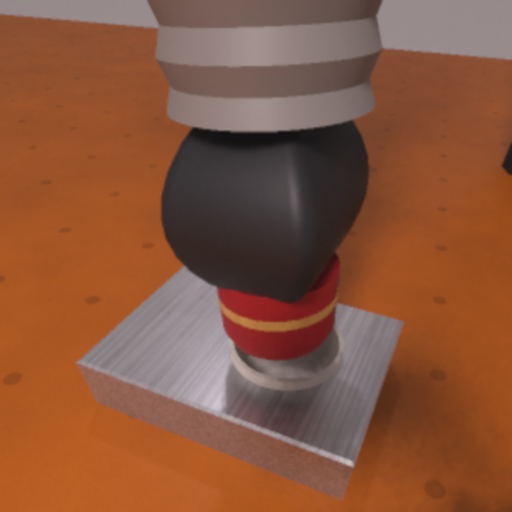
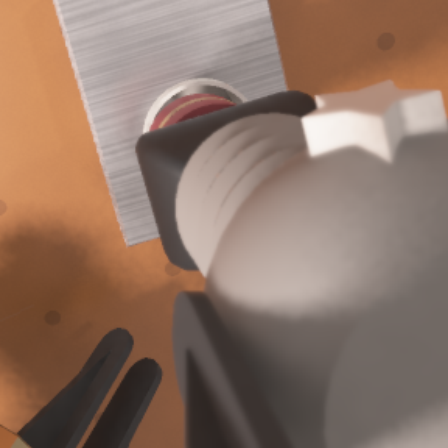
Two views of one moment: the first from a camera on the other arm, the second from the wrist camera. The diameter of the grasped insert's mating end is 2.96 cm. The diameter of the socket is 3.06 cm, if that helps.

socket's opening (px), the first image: (286, 339)
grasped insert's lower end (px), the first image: (279, 328)
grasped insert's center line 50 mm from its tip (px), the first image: (270, 97)
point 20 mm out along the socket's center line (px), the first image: (290, 279)
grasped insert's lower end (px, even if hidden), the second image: (196, 143)
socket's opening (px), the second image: (202, 136)
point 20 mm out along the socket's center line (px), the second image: (225, 160)
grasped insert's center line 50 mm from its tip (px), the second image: (269, 206)
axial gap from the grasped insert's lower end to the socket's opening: 7 mm
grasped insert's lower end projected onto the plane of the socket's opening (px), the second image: (189, 136)
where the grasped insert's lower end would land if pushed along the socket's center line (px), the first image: (278, 346)

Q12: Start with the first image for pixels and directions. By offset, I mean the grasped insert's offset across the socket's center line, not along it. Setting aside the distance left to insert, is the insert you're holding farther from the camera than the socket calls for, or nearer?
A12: Nearer

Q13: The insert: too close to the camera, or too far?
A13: Too close

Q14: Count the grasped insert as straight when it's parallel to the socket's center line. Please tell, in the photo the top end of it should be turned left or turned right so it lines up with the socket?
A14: right

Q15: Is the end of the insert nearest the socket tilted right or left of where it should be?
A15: right

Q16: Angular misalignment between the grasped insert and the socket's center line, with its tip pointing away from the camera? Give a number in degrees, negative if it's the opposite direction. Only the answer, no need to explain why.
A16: -2.5
